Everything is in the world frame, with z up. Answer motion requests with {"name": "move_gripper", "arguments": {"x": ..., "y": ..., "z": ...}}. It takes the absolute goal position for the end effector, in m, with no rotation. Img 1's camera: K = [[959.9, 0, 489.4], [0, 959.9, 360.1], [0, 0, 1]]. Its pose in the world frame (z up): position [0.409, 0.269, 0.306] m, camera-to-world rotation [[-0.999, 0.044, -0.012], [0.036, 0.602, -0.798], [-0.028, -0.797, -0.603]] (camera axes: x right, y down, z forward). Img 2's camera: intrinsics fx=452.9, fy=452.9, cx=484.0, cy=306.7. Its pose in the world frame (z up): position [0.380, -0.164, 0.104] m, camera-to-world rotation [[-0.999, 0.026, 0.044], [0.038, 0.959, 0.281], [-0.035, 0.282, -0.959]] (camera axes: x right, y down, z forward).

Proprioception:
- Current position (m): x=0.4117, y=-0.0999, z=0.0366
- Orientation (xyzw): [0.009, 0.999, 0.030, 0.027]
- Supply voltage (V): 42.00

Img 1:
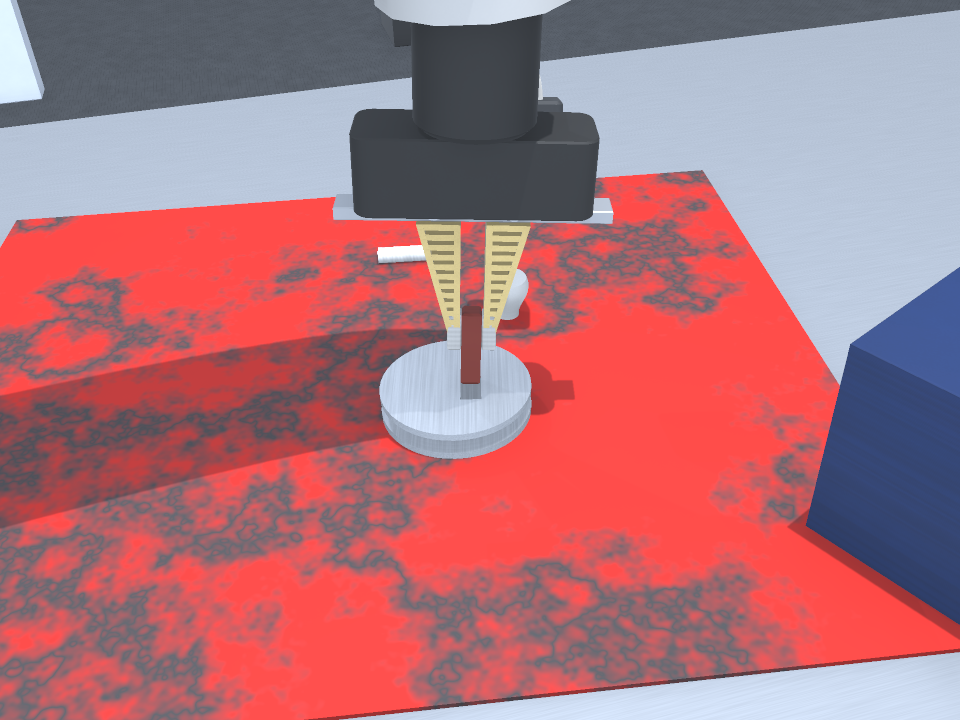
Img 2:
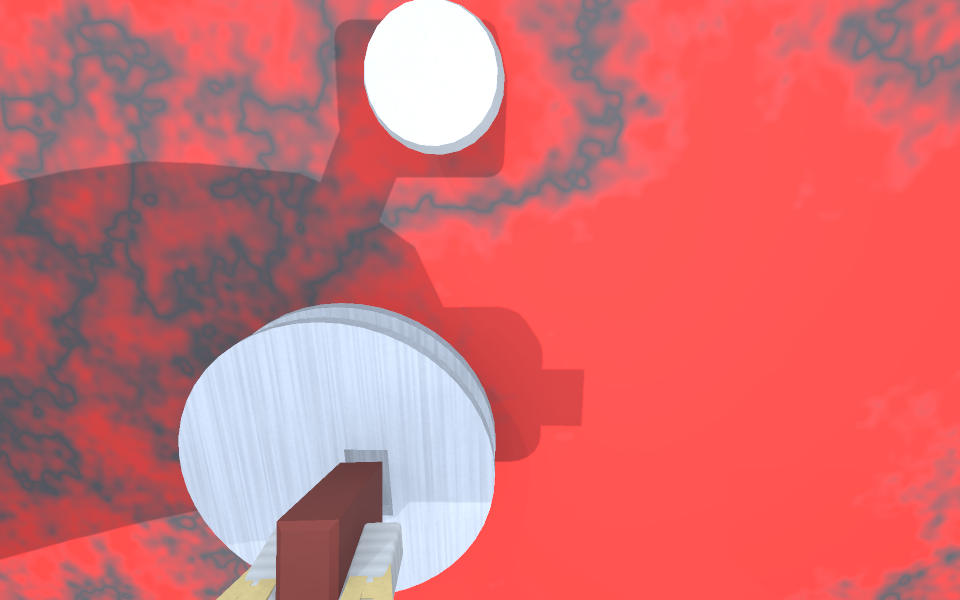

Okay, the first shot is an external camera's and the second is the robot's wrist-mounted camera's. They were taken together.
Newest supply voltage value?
42.00 V

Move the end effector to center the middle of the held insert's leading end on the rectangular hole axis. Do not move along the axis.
{"name": "move_gripper", "arguments": {"x": 0.4117, "y": -0.1002, "z": 0.0366}}
